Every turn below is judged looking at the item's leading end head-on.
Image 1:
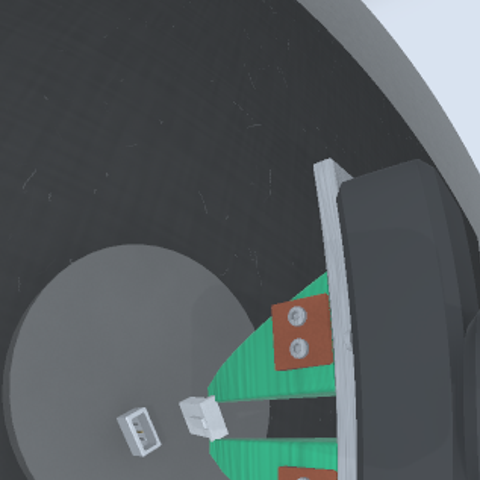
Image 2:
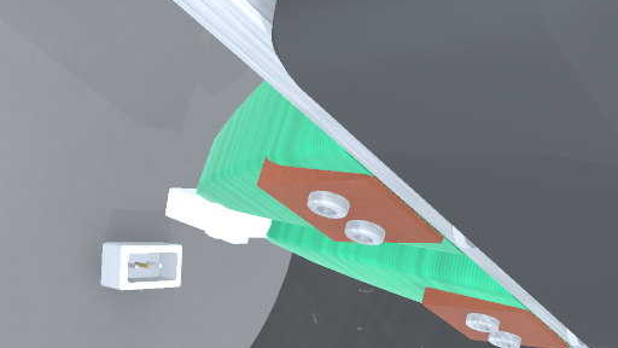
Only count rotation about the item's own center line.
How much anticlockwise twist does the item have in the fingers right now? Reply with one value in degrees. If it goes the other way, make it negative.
-24

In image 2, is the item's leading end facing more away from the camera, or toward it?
away

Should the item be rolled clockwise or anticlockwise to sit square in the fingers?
anticlockwise
